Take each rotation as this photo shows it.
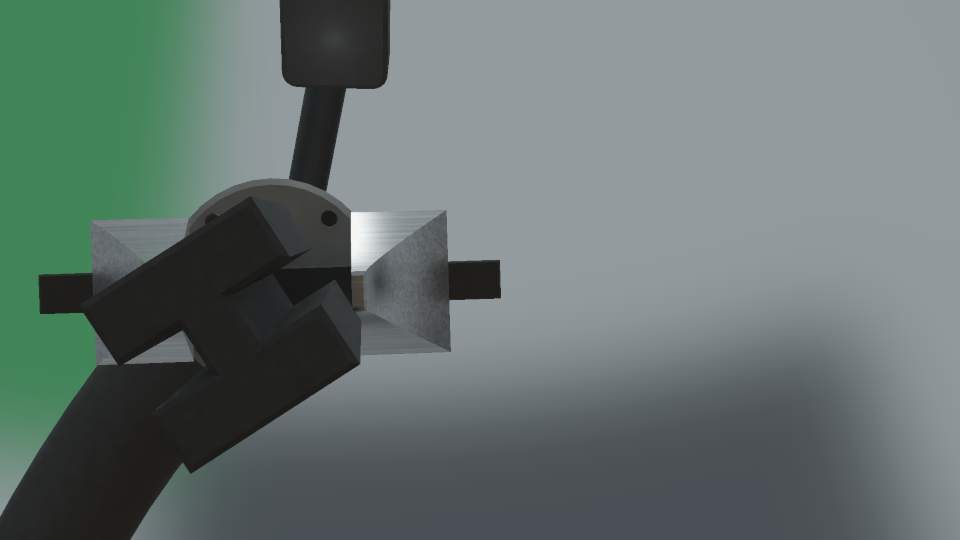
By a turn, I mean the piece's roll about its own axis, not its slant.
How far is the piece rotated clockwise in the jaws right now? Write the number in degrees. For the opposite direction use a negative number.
-31

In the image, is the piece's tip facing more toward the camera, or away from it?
Toward
